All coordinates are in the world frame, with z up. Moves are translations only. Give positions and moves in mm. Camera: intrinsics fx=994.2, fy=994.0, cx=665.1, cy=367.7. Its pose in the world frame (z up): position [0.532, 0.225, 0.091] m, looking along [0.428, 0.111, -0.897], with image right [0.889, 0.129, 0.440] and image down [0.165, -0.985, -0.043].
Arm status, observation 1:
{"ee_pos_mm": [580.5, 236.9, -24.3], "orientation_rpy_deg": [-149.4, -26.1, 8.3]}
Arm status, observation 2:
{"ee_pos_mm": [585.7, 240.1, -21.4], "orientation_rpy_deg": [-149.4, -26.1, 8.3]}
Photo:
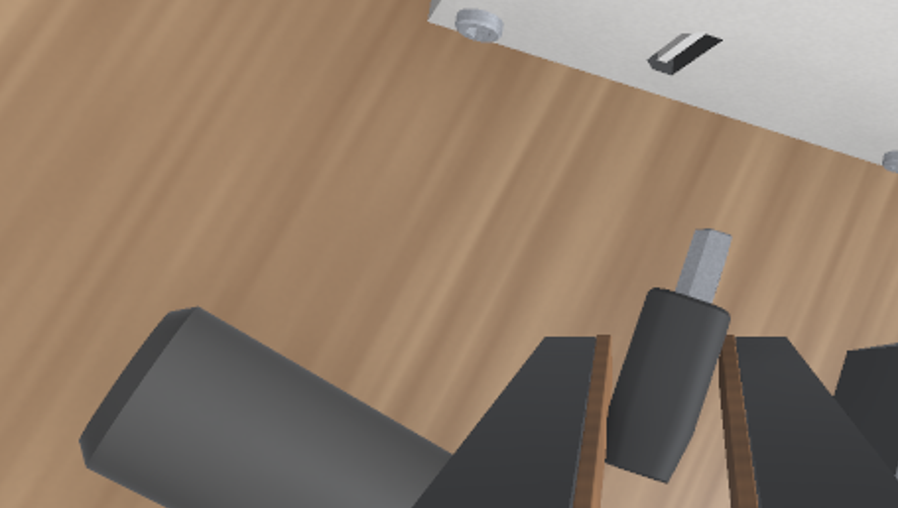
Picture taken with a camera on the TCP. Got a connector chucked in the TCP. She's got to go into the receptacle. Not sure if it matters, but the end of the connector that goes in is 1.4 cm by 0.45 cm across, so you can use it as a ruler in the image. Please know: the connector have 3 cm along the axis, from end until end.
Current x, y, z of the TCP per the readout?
[585.7, 240.1, -21.4]
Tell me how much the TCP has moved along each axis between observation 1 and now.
[5.2, 3.2, 2.9]
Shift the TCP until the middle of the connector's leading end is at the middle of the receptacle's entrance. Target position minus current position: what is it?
[-5.6, 25.0, -4.9]
